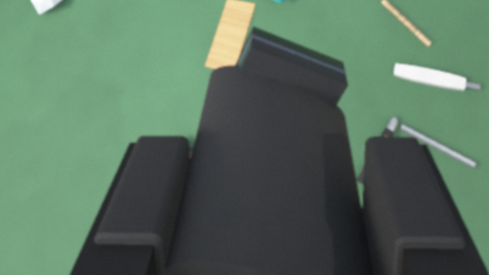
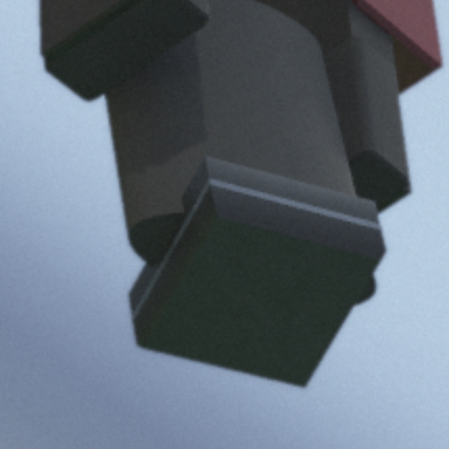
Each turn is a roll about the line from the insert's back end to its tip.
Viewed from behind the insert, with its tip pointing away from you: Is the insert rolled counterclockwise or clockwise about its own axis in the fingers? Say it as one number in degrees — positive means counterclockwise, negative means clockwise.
-24

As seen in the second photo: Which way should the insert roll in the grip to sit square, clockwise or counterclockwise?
clockwise

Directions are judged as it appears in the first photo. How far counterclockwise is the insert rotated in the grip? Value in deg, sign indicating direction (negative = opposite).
-24

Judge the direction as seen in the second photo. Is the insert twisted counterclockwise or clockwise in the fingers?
counterclockwise
